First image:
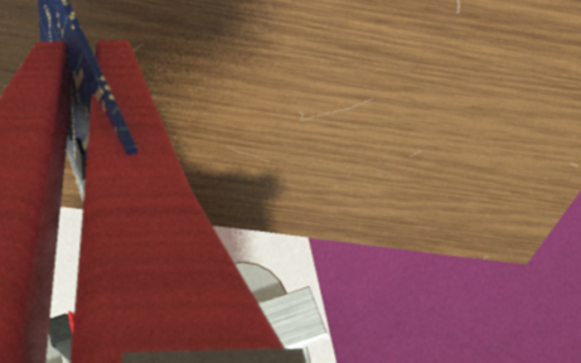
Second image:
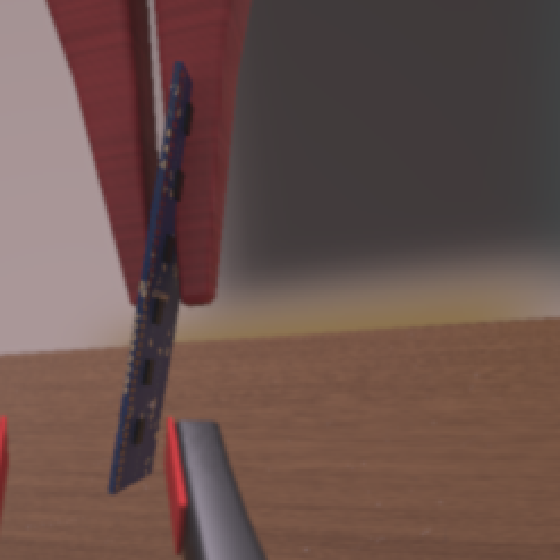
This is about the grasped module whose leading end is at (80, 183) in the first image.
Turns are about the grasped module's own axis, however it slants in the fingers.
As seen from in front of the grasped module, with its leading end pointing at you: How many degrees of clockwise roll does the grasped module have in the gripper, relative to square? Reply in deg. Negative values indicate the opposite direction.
14
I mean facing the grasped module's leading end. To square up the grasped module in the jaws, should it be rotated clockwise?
no
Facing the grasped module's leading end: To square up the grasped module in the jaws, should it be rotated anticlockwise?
yes
